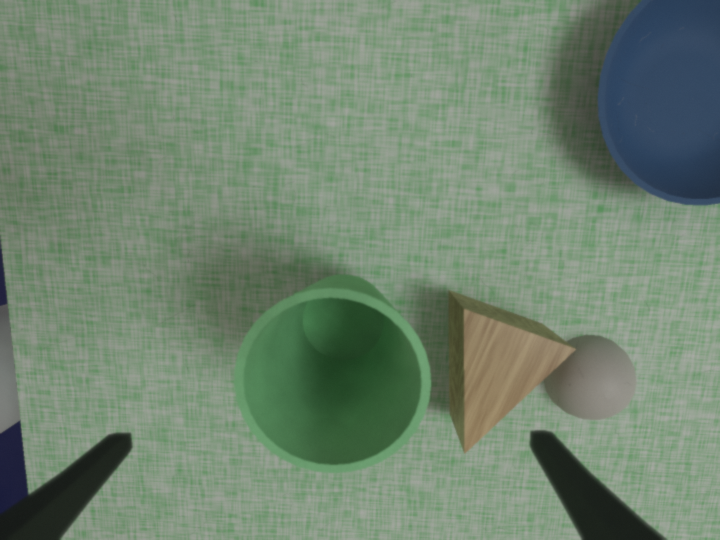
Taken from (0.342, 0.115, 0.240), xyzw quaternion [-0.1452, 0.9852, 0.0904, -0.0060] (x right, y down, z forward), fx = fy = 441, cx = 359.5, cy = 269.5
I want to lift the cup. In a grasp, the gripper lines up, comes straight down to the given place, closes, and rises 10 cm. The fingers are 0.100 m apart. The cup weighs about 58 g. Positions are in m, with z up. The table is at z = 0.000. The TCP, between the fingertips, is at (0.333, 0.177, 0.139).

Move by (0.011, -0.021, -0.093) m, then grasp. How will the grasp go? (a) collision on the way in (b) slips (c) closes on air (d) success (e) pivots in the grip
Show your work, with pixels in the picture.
Open fingertips: (225, 277) and (448, 275)
Their height above the table: 0.046 m
Way in: clear.
The fingers overlap it by 0.038 m from their tips.
They meet a corner or a slope.
That's too steep for friction to hold.
Answer: b
